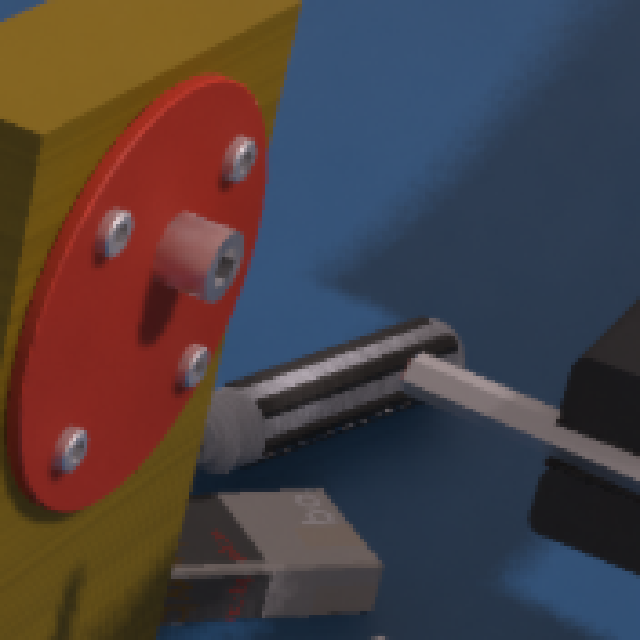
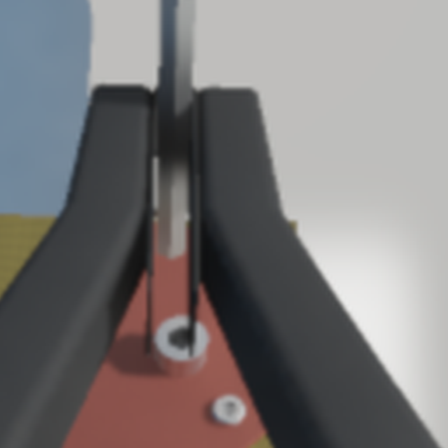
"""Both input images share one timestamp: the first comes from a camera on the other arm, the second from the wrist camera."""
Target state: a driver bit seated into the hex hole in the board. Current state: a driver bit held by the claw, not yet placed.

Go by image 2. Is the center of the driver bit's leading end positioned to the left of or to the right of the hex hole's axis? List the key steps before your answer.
Tip at (170, 247), hex hole at (181, 338)
Gap along the axis ≈ 27.5 mm
Pushed straight in, it lands at (168, 326)
Its miss has a component of 13.8 px to the left
Scale that way ≈ 5.27 px/mm
Offset = 13.8 / 5.27 = 2.6 mm
So: Left
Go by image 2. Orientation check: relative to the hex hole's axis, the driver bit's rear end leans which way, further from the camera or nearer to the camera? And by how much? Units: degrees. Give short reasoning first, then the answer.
Tip at (170, 247)
50 mm back along its center line: (177, 15)
If it were straight, that would be at (175, 27)
The difference has a component of 12.1 px further from the camera
At about 5.01 px/mm, that's 12.1 / 5.01 = 2.4 mm
Its rear end leans asin(2.4 / 50) = 3° that way, so its tip points nearer to the camera
So: Further, 3°
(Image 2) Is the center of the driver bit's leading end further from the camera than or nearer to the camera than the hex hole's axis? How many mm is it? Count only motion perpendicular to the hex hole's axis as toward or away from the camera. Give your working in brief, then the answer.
Image 2: tip at (170, 247), hex hole at (181, 338)
Image 1: tip at (410, 371), hex hole at (224, 267)
Let g be the gap along the axis, d the offset away from image 2's camera, and s the offset to the right in image 2
s ≈ -2.6 mm
In image 2 it looks 15.4 mm out along the axis: 0.48 g + 0.88 d + 0.01 s = 15.4
In image 1 it looks 25.3 mm out along the axis: 0.94 g - 0.32 d - 0.15 s = 25.3
Solving: g = 27.4 mm, d = 2.6 mm
So: Further, 2.6 mm
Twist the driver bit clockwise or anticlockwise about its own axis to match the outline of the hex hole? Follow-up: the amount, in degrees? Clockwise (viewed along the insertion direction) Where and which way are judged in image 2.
Can't tell exactly from this view: somewhere between 9° clockwise and 25° anticlockwise. A closer look or another angle would help.
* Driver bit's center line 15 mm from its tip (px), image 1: (524, 420)
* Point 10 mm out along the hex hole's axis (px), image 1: (295, 295)
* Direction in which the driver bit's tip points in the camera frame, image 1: [-0.73, -0.39, 0.56]
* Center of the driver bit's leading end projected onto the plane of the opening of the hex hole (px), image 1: (211, 291)
